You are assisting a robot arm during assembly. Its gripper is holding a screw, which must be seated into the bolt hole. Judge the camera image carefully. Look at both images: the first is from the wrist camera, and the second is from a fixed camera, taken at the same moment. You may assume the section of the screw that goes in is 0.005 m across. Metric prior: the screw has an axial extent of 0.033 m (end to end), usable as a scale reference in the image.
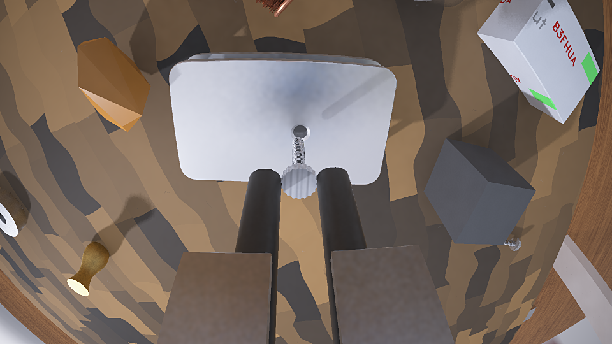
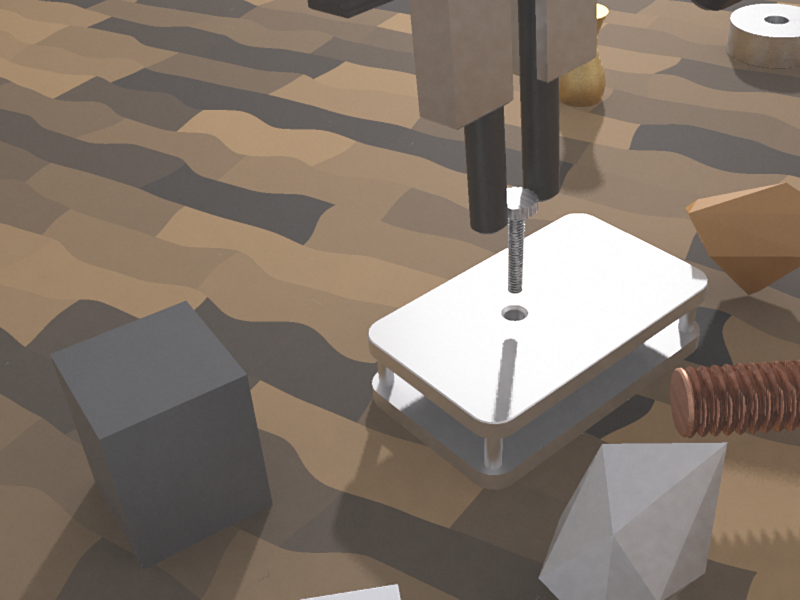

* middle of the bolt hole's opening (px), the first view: x=300, y=132
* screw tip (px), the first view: x=298, y=142
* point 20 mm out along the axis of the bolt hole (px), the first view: x=301, y=153
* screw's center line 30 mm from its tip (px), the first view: x=299, y=179
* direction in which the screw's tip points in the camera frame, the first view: [-0.04, -0.51, 0.86]
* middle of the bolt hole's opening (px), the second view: x=514, y=312
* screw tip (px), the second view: x=515, y=290
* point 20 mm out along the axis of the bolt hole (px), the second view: x=515, y=259
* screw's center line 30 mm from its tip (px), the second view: x=516, y=206
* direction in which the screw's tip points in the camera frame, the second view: [0.05, 0.80, 0.60]
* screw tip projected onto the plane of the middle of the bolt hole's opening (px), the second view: x=514, y=309
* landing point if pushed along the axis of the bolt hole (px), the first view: x=297, y=134
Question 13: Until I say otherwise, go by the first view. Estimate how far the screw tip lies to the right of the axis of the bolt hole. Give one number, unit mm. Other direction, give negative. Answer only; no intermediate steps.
-1.1
